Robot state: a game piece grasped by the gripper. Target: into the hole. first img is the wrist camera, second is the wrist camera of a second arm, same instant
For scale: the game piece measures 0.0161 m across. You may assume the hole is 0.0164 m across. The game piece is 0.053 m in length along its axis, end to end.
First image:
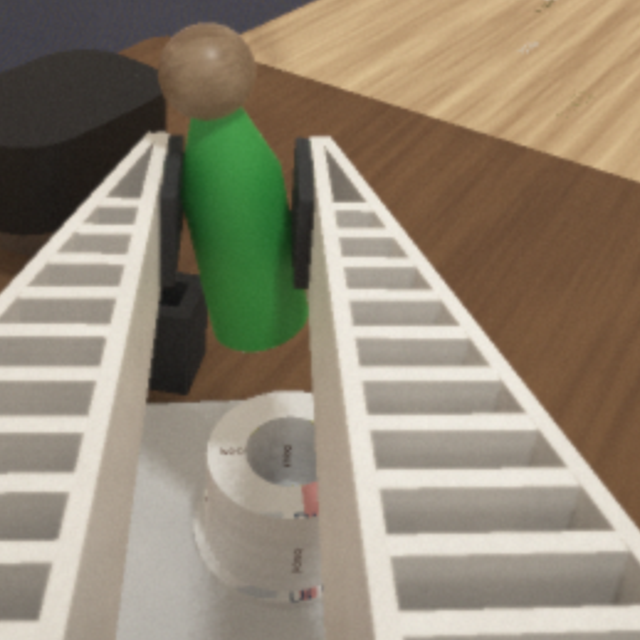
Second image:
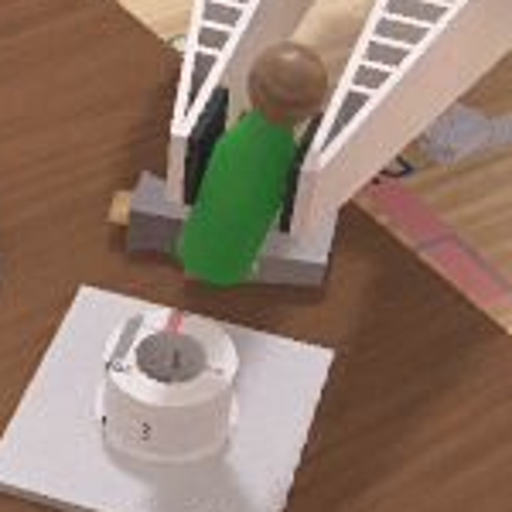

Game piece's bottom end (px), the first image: (261, 320)
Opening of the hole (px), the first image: (290, 450)
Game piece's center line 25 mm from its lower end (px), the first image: (233, 192)
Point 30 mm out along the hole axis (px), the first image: (300, 314)
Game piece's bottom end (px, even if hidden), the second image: (213, 256)
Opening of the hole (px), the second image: (170, 356)
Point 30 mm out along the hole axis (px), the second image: (179, 258)
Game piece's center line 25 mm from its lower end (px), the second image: (251, 169)
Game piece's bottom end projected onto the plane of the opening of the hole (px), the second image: (201, 357)
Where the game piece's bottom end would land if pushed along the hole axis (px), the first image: (254, 461)
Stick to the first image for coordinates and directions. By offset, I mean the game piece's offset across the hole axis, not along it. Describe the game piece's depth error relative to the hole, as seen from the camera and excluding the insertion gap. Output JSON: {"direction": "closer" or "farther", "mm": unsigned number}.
{"direction": "closer", "mm": 3.0}
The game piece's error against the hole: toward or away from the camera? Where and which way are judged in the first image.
Toward
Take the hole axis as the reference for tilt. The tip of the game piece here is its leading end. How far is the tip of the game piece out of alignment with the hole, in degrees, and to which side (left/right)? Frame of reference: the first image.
12.3 degrees, right
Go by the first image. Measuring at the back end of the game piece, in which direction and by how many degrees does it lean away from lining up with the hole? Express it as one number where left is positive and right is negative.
+12.3°
